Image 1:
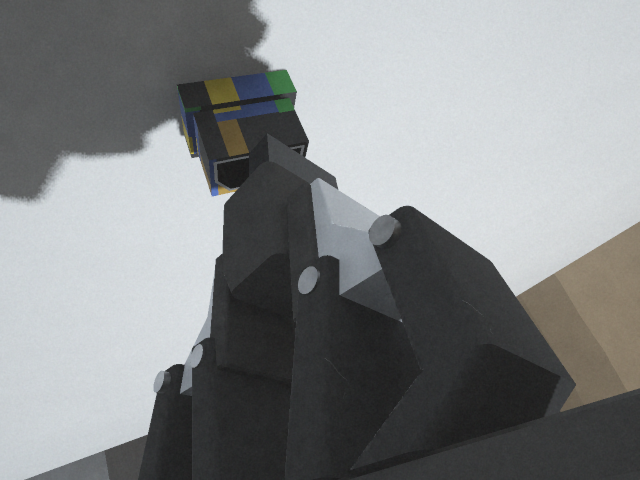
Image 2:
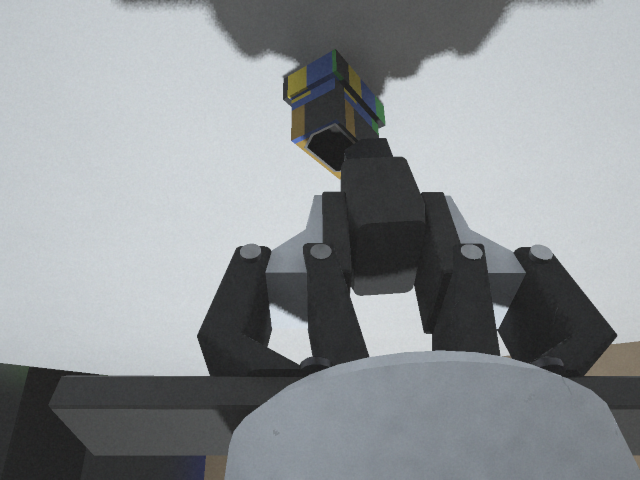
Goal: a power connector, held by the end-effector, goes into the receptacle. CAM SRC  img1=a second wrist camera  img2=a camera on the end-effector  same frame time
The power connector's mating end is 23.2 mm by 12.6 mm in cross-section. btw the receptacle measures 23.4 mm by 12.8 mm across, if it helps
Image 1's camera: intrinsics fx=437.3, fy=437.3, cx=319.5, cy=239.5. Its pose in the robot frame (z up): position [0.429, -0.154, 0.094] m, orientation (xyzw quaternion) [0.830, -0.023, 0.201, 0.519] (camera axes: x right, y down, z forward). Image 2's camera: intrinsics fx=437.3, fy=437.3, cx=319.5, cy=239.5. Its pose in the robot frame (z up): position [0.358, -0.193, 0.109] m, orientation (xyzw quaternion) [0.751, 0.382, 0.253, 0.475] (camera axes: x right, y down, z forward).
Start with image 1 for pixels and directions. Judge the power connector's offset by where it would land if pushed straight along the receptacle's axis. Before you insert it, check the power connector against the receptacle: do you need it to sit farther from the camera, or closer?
Farther
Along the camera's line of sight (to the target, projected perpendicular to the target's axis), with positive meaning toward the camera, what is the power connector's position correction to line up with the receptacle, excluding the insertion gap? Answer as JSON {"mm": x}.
{"mm": -3.6}
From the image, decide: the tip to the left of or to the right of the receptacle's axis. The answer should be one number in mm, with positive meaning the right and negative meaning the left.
7.1
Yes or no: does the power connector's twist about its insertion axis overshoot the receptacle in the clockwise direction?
Yes
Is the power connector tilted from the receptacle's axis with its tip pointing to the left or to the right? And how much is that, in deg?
11° right
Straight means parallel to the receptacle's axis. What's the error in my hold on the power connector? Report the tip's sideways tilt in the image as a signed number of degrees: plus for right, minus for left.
11°
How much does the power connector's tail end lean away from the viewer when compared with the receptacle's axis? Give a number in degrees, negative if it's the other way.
-20
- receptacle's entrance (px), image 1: (259, 169)
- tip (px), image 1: (287, 171)
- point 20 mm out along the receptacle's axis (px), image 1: (282, 230)
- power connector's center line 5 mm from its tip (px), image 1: (289, 183)
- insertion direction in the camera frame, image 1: [-0.36, -0.85, 0.38]
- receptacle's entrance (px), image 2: (338, 152)
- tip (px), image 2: (363, 170)
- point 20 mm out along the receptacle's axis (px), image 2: (340, 206)
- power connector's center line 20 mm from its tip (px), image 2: (373, 210)
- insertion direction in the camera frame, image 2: [-0.02, -0.91, 0.42]
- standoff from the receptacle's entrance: 6.2 mm
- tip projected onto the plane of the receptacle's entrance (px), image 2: (362, 154)
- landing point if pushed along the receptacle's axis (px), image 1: (280, 153)
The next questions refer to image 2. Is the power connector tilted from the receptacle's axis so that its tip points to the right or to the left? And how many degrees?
6° left
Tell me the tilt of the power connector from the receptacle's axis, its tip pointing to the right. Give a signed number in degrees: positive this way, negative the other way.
-6
